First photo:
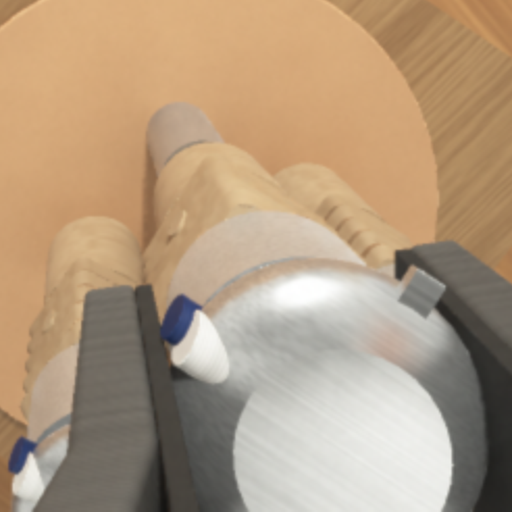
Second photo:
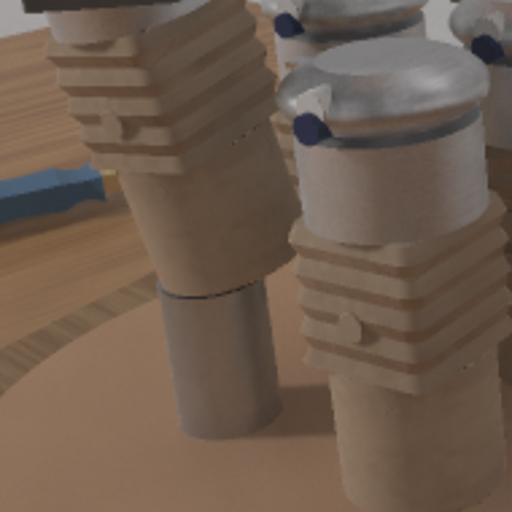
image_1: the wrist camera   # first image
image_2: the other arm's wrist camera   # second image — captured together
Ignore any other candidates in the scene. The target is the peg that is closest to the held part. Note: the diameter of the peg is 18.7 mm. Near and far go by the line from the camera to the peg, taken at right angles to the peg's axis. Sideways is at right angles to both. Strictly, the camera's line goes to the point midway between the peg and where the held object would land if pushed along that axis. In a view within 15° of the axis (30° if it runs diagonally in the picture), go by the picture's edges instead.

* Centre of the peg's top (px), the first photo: (200,178)
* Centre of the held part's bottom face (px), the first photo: (213,202)
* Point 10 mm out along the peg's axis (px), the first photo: (211,200)
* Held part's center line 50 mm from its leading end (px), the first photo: (273,322)
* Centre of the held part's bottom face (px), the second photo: (235,255)
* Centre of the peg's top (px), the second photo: (210,276)
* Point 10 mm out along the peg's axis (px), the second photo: (202,224)
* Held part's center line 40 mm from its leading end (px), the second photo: (158,53)
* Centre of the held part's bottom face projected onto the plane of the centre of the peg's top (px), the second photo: (237,269)
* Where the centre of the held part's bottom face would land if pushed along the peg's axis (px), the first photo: (210,195)
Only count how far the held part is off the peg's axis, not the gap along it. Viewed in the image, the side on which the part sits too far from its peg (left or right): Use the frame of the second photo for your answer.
Right
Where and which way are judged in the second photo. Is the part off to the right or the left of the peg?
It's off to the right.
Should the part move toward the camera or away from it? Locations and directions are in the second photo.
toward
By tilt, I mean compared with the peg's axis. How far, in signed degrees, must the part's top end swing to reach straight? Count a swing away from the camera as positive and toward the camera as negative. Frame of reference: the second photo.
+2°
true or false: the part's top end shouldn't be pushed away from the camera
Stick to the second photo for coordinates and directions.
false
